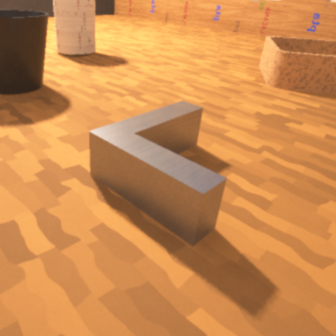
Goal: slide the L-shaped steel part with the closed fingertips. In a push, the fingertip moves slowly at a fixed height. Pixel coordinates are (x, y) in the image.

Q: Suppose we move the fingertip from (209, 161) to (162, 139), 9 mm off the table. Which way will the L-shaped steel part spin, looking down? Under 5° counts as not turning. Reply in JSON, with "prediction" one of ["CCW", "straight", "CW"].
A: {"prediction": "CCW"}
